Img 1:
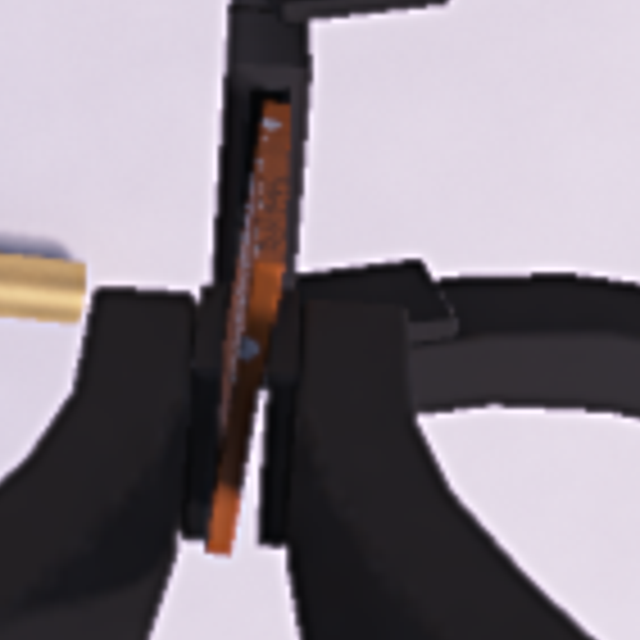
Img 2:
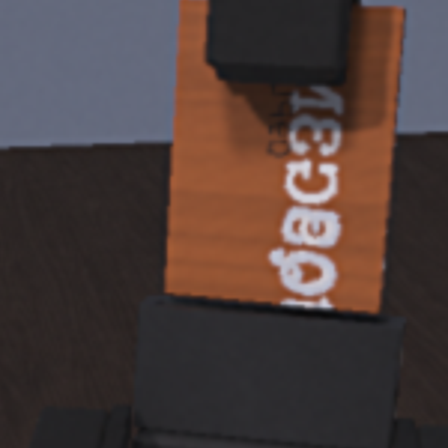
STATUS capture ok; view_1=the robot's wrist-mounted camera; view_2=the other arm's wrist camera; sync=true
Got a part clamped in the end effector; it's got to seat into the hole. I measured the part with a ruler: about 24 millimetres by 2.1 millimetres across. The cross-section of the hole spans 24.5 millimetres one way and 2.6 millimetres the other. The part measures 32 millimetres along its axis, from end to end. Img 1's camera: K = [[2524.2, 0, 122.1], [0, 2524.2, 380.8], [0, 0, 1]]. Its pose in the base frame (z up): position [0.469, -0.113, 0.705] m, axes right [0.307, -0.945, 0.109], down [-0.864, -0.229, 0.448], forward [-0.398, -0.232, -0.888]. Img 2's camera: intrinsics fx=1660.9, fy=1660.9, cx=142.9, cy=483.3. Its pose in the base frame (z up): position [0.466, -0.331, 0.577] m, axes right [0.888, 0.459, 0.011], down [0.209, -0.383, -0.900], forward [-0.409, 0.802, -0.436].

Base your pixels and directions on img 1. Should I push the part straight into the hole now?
Not yet. Roll the part 5° anticlockwise, as seen from its tail end. Then guide it straight in.
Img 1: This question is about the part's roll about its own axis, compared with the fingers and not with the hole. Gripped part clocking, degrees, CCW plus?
-5°
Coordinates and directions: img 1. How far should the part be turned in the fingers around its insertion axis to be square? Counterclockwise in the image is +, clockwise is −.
5°
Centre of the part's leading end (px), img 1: (255, 237)
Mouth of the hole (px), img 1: (256, 231)
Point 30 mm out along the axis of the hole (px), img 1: (253, 390)
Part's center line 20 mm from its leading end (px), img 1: (247, 341)
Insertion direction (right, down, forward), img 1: [0.06, -0.44, 0.90]
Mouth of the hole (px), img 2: (272, 311)
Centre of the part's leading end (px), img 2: (271, 302)
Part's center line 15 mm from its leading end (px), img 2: (280, 165)
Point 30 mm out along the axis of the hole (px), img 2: (293, 31)
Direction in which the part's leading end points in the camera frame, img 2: [-0.05, 0.96, 0.27]
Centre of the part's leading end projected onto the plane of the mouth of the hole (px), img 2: (271, 310)
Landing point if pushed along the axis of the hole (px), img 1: (255, 233)
